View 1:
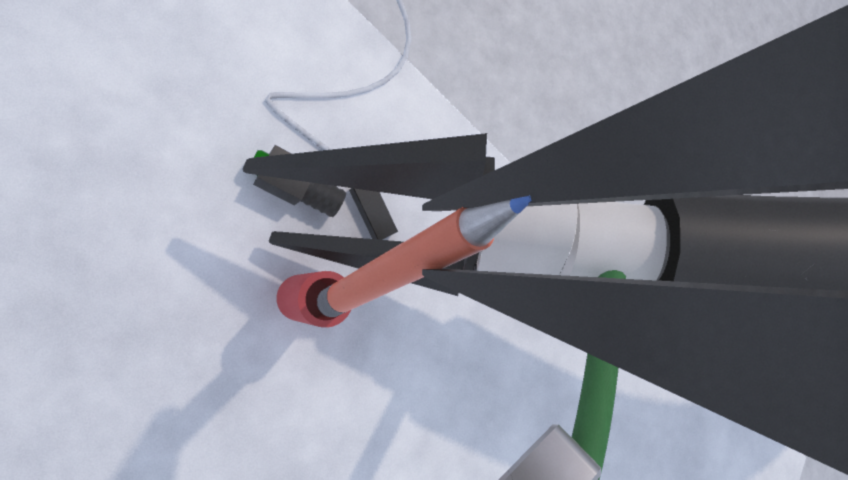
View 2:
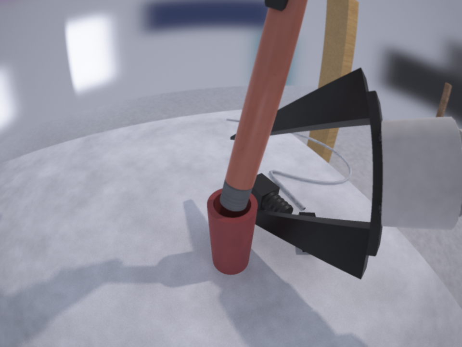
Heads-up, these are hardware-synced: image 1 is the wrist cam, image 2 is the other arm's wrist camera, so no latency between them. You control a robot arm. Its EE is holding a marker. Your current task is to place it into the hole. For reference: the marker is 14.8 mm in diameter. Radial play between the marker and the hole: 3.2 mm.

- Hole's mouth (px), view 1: (326, 299)
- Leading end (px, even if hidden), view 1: (330, 302)
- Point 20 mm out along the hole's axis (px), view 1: (337, 299)
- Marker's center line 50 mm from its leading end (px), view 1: (375, 279)
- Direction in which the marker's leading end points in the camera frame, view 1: [-0.52, 0.29, 0.80]
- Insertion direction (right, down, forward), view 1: [-0.43, 0.09, 0.90]
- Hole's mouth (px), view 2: (232, 203)
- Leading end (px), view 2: (232, 203)
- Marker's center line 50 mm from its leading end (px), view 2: (259, 112)
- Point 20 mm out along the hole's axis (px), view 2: (233, 174)
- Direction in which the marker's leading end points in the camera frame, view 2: [-0.22, 0.85, 0.48]
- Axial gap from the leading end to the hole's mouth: 2.4 mm
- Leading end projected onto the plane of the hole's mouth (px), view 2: (232, 206)
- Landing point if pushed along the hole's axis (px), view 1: (329, 302)
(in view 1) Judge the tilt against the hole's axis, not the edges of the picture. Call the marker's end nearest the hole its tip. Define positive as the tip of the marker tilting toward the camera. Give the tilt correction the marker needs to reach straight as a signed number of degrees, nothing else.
-6
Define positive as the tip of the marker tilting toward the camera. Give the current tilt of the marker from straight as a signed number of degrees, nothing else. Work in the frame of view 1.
6
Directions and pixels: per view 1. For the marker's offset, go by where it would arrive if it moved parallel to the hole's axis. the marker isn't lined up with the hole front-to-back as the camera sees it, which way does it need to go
forward, toward the camera
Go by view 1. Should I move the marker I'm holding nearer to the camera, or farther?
I should move it nearer.
